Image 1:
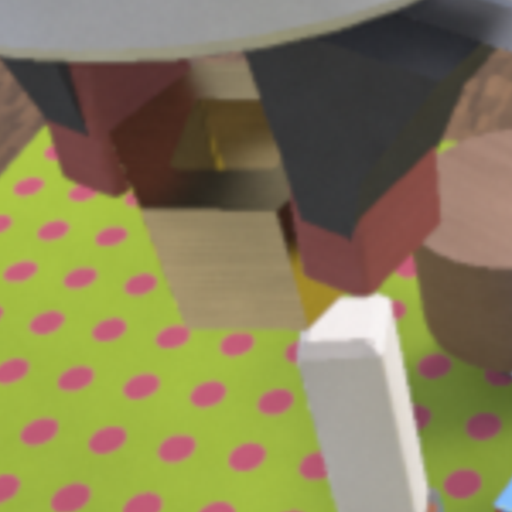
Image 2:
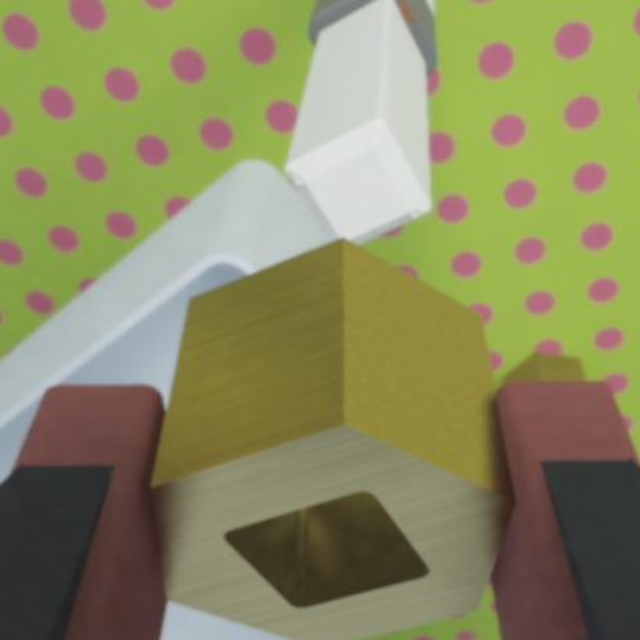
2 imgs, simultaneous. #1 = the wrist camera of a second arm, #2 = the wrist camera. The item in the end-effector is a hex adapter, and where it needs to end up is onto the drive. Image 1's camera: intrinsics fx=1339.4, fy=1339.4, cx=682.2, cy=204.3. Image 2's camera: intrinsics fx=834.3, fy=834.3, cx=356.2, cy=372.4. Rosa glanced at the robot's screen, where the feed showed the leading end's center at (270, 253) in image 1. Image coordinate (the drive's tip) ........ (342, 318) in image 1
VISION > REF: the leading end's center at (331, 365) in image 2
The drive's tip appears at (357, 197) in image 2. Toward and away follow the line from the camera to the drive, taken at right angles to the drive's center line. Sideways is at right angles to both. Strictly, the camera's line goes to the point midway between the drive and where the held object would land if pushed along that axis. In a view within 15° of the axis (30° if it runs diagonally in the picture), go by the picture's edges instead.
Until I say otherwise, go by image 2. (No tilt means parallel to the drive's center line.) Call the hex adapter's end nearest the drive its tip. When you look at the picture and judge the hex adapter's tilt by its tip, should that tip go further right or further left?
The tip should go further right.
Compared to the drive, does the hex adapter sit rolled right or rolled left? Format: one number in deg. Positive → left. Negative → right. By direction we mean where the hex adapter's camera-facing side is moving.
-4
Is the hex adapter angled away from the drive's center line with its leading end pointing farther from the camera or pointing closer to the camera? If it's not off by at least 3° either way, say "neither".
Closer
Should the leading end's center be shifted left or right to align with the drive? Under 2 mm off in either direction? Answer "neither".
neither
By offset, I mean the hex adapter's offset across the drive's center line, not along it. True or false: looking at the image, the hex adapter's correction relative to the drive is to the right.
True
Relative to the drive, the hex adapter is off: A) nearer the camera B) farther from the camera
B
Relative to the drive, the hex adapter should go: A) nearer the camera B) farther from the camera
A
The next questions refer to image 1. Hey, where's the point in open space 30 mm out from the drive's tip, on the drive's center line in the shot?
(305, 160)
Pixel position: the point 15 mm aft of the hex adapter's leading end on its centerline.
(247, 174)
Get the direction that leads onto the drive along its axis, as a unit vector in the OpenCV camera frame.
[0.01, 0.77, 0.63]
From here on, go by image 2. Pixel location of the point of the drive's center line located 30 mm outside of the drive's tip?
(340, 366)
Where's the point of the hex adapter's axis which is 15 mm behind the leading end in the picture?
(330, 483)
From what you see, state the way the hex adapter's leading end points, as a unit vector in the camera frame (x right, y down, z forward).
[-0.01, -0.70, 0.72]
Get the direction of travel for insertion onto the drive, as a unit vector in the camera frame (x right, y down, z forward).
[0.05, -0.64, 0.77]
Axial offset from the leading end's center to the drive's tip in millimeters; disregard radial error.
19.3 mm
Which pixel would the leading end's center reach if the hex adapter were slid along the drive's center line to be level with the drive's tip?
(343, 262)
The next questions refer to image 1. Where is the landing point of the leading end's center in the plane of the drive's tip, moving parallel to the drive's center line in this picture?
(297, 352)
